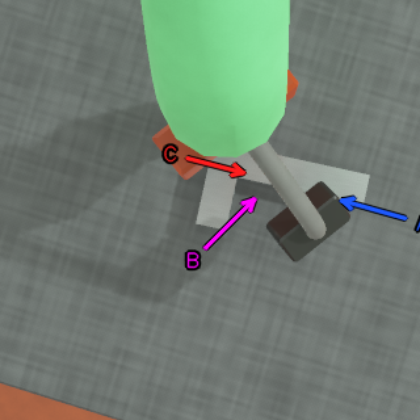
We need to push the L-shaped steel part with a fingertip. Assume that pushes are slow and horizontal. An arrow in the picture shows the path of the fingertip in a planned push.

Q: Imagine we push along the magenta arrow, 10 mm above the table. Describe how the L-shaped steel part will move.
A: It slides along with almost no turn.
